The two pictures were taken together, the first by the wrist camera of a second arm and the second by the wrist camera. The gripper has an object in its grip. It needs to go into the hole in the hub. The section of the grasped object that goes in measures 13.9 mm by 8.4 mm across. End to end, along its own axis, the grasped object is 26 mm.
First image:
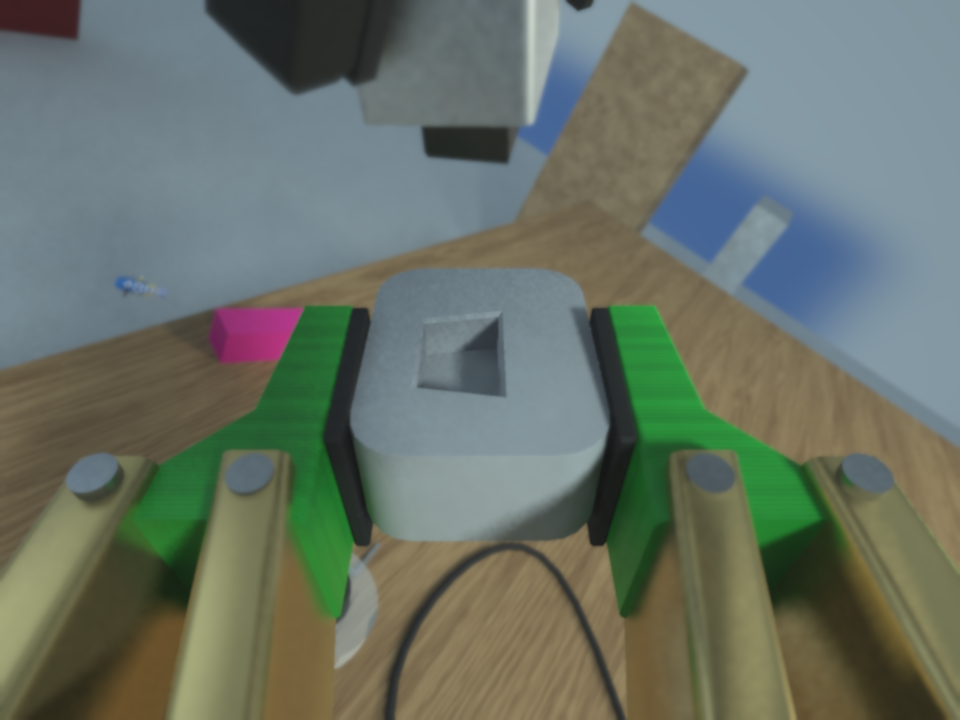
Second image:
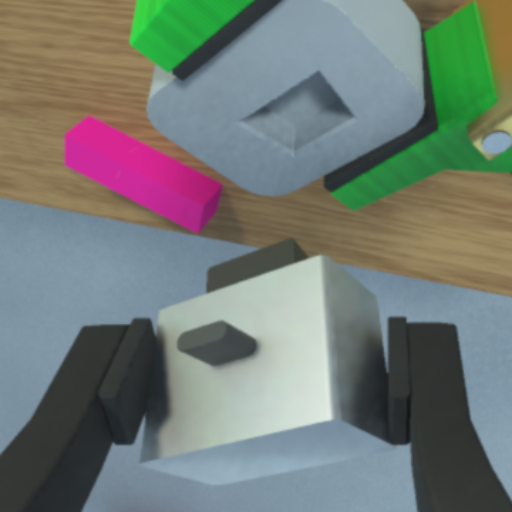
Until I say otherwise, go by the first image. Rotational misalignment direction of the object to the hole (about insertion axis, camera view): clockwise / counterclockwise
clockwise
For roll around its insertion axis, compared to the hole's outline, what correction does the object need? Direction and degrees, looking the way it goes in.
Counterclockwise 10°
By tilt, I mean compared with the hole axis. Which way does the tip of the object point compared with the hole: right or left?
Right
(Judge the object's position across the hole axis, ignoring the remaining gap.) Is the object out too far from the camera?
Yes
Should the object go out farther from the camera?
No
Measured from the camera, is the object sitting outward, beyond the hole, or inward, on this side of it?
Outward
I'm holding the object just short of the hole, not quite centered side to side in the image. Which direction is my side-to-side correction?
Leftward.
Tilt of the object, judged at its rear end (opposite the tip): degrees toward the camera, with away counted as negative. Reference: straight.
2°
